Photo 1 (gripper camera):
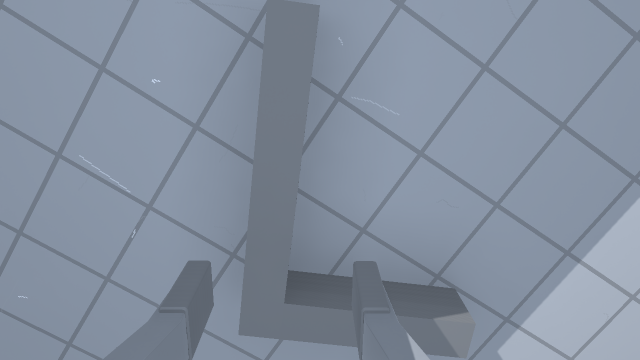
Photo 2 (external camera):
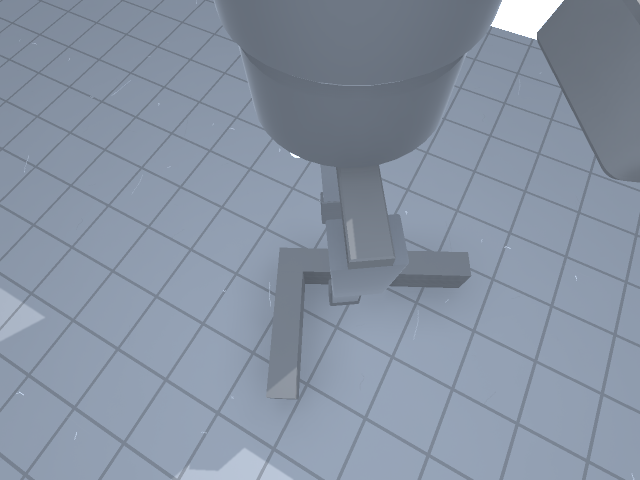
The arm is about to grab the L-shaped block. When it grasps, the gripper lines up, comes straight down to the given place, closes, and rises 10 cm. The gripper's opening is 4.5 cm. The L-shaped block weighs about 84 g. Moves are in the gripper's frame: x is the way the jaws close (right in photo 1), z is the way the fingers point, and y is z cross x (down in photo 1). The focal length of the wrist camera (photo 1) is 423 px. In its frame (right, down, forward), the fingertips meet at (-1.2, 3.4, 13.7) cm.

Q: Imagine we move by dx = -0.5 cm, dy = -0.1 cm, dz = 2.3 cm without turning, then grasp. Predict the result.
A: The fingers miss it, and close on air.

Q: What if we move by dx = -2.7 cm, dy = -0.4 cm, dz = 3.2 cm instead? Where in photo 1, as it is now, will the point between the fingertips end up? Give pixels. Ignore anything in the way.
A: (219, 232)

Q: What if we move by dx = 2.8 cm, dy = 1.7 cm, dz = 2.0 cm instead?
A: (360, 297)

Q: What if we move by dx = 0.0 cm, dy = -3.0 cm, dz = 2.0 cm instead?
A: (285, 177)

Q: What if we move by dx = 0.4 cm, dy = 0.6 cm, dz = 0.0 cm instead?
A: (296, 301)

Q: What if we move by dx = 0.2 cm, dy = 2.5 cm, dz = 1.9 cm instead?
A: (291, 314)

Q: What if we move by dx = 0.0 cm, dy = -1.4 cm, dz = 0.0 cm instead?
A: (282, 245)

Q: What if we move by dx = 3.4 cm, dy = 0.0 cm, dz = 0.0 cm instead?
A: (388, 284)
